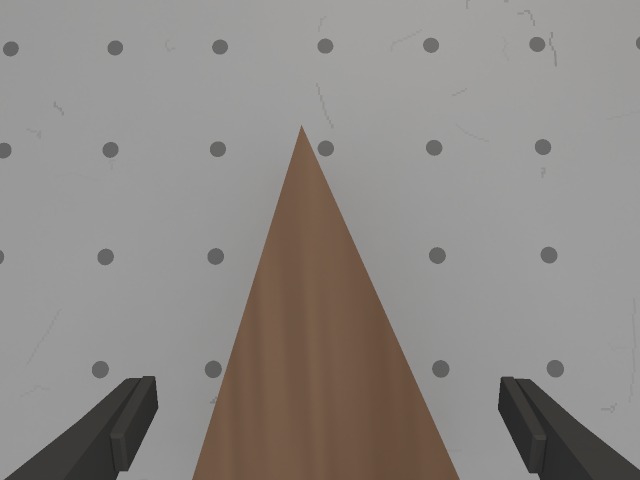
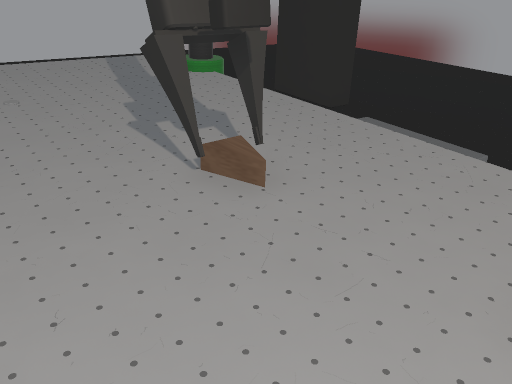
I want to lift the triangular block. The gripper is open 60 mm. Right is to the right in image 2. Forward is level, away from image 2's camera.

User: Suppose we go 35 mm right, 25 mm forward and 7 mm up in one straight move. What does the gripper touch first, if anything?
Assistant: The triangular block
